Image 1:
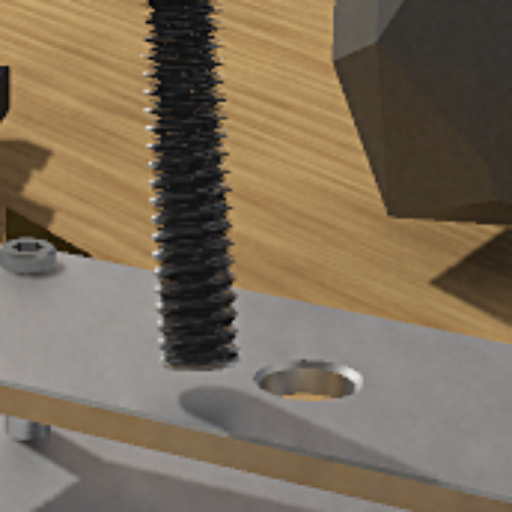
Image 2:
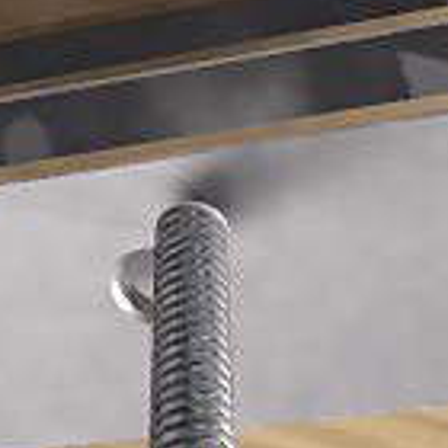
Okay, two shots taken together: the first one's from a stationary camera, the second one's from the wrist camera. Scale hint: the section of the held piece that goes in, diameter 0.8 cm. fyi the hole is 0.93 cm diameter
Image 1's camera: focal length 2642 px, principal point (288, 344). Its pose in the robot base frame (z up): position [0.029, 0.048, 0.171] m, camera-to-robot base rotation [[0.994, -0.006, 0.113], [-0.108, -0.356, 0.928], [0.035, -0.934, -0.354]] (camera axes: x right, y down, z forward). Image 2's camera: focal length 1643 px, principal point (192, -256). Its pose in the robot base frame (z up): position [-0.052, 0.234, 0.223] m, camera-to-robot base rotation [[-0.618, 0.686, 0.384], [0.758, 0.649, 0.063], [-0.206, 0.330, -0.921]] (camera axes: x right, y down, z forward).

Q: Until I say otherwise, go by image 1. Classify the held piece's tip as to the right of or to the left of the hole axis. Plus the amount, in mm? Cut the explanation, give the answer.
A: Left, 10.4 mm
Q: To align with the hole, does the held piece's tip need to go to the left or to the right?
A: Right
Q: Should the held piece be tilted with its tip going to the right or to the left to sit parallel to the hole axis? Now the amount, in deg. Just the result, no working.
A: Left, 5 degrees
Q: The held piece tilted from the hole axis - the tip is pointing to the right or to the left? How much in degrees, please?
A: Right, 5 degrees
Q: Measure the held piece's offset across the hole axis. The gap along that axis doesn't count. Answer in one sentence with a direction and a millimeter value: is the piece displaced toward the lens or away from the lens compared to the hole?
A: It is displaced 4.1 mm toward the lens.
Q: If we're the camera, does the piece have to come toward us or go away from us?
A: away from us
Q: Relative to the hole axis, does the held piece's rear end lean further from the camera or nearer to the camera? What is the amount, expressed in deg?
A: Further, 12 degrees
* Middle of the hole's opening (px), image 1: (308, 379)
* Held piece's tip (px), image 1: (199, 365)
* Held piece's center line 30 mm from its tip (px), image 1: (182, 42)
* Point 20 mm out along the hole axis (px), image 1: (316, 178)
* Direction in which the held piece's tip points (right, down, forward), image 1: [0.05, 0.99, 0.15]
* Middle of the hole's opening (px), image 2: (156, 287)
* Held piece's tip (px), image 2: (192, 228)
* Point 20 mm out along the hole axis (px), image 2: (110, 416)
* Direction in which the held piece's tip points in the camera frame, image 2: [0.00, -0.42, 0.91]
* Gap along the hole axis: 2.7 mm
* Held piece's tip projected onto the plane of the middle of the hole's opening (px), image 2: (197, 213)
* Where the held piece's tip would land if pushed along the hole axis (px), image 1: (198, 392)
